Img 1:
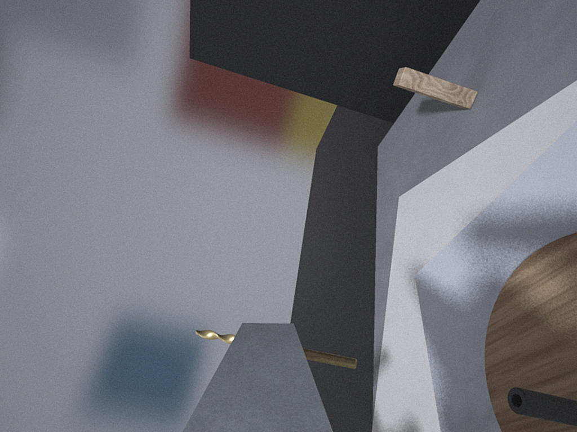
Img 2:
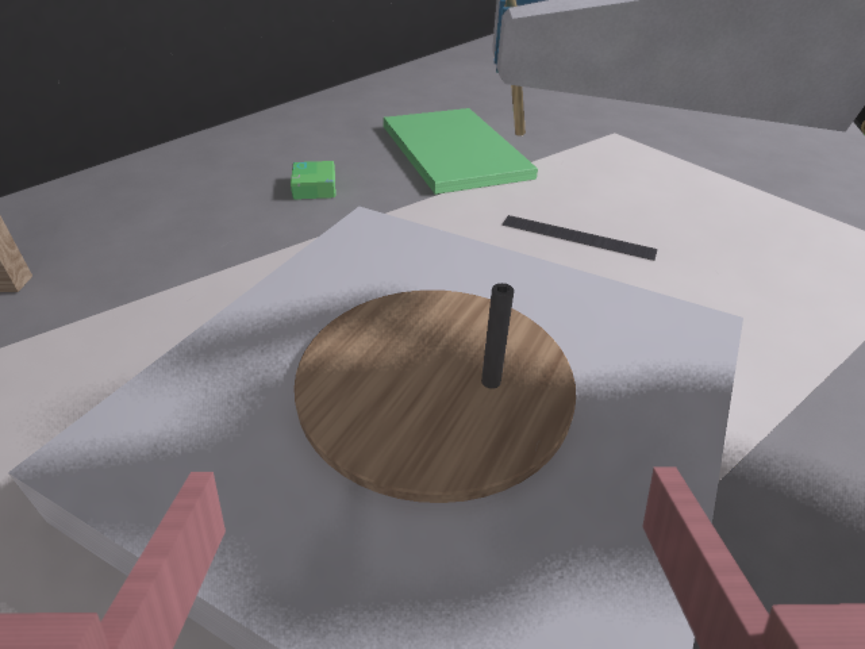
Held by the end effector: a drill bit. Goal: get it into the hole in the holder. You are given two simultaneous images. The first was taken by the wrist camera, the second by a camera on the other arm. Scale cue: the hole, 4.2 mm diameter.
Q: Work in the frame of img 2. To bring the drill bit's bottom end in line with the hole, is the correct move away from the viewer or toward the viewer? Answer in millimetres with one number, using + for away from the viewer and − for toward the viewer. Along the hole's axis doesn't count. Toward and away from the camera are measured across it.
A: 0
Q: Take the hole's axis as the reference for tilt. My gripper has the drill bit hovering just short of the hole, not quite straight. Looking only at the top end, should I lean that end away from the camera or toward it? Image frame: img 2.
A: Away from the camera.
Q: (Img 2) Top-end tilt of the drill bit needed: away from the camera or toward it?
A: The top end needs tilting 14° away from the camera.
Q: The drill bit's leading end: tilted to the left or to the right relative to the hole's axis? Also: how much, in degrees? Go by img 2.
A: right, 10°
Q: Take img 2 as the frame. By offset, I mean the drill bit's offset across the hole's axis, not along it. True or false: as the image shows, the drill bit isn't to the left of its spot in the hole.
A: False
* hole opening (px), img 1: (516, 400)
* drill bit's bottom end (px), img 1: (356, 363)
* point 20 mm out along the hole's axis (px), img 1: (463, 388)
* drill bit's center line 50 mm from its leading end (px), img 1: (207, 334)
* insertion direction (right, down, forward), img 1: [0.96, 0.26, 0.13]
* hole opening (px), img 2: (503, 288)
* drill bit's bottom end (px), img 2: (520, 133)
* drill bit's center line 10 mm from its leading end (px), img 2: (518, 103)
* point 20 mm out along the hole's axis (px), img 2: (509, 242)
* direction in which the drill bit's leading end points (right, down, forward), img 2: [0.19, 0.61, 0.77]
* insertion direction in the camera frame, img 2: [-0.02, 0.76, 0.65]
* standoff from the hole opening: 58 mm
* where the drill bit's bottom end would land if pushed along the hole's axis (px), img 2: (500, 289)
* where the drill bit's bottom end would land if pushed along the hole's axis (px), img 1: (514, 398)
